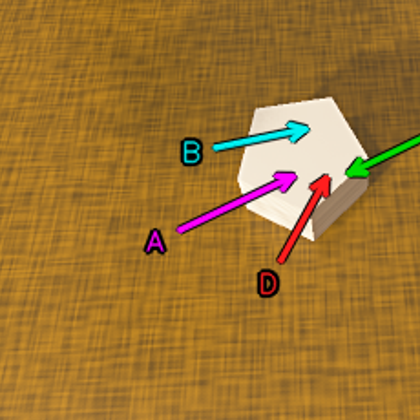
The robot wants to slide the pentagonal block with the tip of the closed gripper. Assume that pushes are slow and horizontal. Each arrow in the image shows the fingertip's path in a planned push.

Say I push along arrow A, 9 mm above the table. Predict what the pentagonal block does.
It slides along with almost no turn.

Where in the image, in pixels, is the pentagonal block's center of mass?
[302, 165]

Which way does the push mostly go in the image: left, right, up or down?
right
